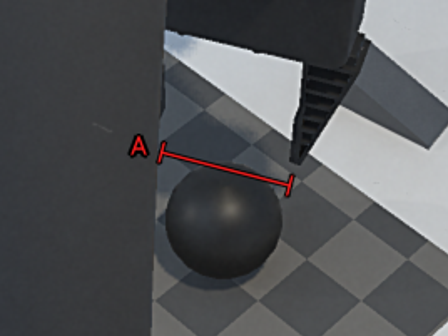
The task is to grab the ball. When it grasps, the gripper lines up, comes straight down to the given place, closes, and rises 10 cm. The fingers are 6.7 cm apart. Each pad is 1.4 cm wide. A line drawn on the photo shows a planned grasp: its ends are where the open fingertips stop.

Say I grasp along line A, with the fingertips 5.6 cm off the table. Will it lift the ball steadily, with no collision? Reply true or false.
false
